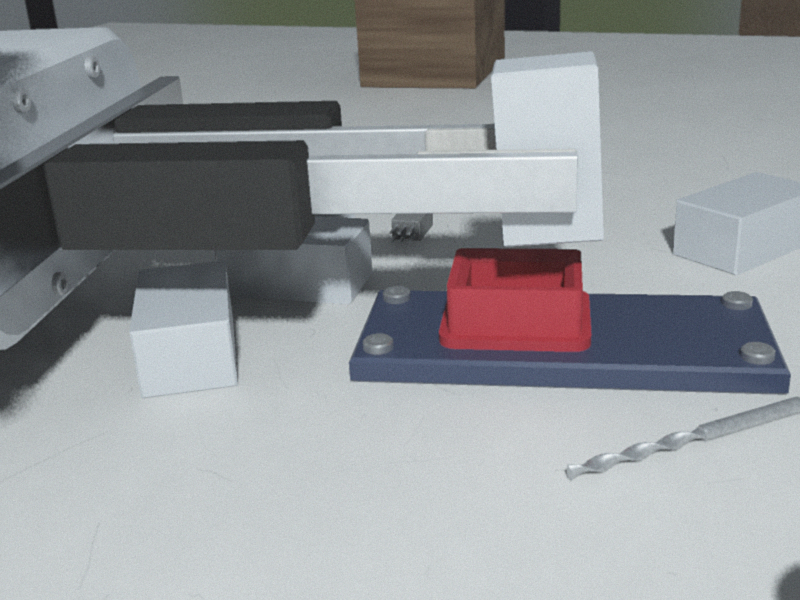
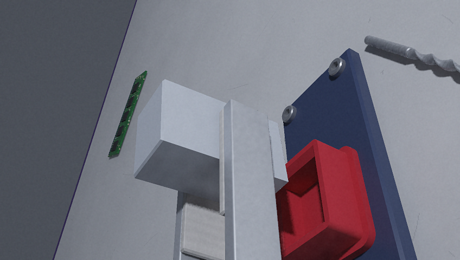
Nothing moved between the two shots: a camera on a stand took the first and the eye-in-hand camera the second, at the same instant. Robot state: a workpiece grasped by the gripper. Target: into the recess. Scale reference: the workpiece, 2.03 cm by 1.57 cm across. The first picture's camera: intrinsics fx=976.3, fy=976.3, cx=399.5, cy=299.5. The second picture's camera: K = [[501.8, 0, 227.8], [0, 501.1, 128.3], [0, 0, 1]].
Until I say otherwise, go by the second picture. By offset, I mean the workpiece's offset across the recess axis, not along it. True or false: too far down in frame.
False
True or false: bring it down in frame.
True
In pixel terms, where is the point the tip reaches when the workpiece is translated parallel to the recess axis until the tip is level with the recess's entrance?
(291, 177)
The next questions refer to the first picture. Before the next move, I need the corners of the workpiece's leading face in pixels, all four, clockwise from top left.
(508, 223), (597, 217), (601, 241), (506, 246)
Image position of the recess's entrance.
(516, 268)
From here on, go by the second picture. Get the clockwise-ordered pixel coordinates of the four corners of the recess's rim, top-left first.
(274, 184), (309, 153), (319, 219), (279, 247)
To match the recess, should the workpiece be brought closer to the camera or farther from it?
Closer
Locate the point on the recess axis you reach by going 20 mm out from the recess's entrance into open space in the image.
(232, 175)
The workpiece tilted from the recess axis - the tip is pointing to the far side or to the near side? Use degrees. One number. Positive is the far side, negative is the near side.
2
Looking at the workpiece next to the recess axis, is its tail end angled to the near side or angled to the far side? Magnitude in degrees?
2 degrees to the near side
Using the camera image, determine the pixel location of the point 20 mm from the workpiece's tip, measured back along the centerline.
(204, 146)
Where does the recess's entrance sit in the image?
(294, 200)
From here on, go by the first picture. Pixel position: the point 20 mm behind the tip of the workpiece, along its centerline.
(548, 140)
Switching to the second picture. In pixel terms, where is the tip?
(267, 167)
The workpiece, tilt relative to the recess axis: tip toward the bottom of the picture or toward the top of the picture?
up
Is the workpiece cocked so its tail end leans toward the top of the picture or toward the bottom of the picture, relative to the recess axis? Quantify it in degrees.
3 degrees down
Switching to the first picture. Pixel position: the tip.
(553, 231)
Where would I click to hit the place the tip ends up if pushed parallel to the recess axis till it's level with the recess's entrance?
(552, 268)
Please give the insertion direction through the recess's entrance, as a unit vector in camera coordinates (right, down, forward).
[0.05, 0.91, 0.41]
